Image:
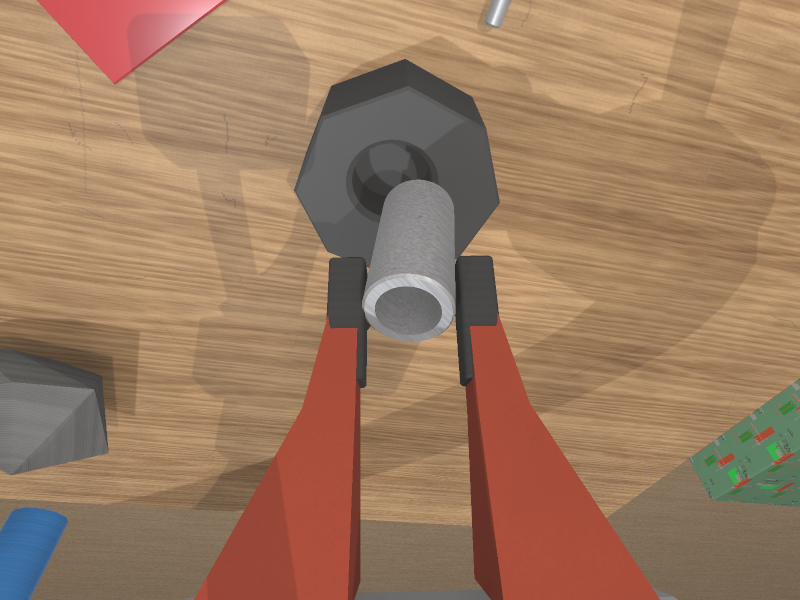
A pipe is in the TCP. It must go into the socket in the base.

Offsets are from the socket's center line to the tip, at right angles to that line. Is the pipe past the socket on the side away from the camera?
Yes

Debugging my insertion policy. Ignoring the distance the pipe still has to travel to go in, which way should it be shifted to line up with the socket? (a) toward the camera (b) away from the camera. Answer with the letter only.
a

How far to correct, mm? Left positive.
8.2 mm

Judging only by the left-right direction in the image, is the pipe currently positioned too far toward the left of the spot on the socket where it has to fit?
No

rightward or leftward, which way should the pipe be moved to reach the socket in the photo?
leftward

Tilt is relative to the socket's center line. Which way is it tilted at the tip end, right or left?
right
